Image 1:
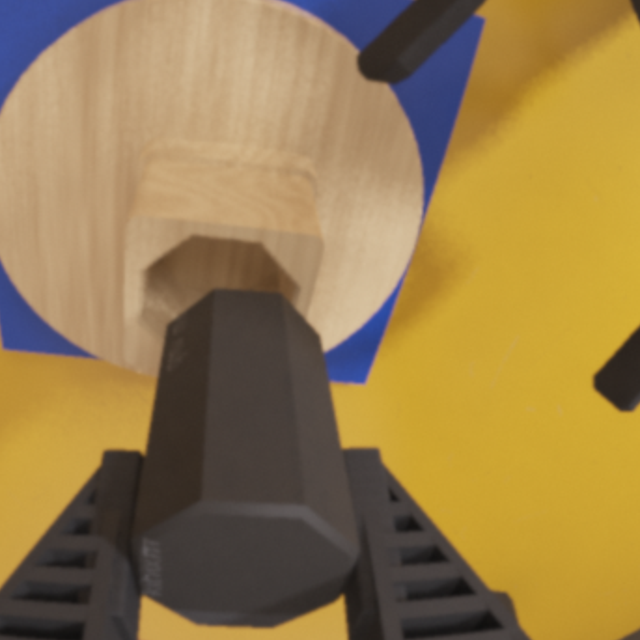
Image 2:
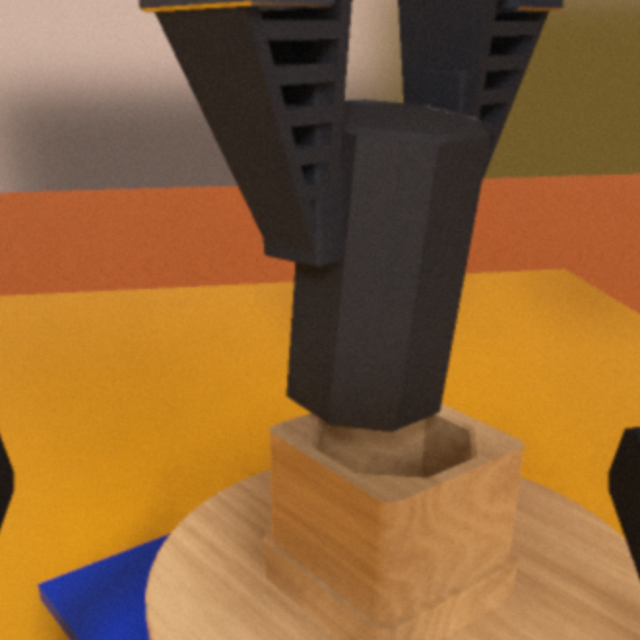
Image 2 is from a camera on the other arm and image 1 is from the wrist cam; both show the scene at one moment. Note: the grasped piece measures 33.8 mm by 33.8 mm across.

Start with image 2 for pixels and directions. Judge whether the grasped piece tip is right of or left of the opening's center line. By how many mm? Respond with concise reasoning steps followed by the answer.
Tip at (363, 393), opening at (394, 436)
Gap along the axis ≈ 10.9 mm
Pushed straight in, it lands at (361, 436)
Its miss has a component of 32.8 px left
Scale that way ≈ 4.32 px/mm
Offset = 32.8 / 4.32 = 7.6 mm
=> Left, 7.6 mm
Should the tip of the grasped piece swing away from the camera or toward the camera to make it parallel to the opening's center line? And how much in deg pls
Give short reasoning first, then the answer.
If it were straight, the grasped piece would be seen about 66° from end-on
It's seen about 62° from end-on
Its tail end leans 66 - 62 = 4° toward the camera, so its tip points away from the camera
=> Toward, 4°
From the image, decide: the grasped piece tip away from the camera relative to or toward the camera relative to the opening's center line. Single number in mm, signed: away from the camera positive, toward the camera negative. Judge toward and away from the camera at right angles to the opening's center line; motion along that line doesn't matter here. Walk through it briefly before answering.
Image 2: tip at (363, 393), opening at (394, 436)
Image 1: tip at (241, 352), opening at (216, 305)
Let g be the gap along the axis, d the offset away from image 2's camera, and s the offset to the right in image 2
s ≈ -7.6 mm
In image 2 it looks 9.2 mm out along the axis: 0.89 g + 0.45 d + 0.01 s = 9.2
In image 1 it looks 6.0 mm across the axis (right is positive): -0.73 d - 0.68 s = 6.0
Solving: g = 11.0 mm, d = -1.1 mm
=> -1.1
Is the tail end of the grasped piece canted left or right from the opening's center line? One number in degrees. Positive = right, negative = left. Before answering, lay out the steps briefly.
Tip at (363, 393)
50 mm back along its center line: (391, 168)
If it were straight, that would be at (370, 163)
The difference has a component of 20.8 px right
At about 5.1 px/mm, that's 20.8 / 5.1 = 4.1 mm
Its tail end leans asin(4.1 / 50) = 5° that way, so its tip points left
=> 5
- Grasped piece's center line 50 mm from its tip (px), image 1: (242, 530)
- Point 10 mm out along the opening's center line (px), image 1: (215, 332)
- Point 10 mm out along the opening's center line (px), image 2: (396, 397)
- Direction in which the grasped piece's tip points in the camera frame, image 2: [-0.08, 0.86, 0.51]
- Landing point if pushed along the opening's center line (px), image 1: (241, 322)
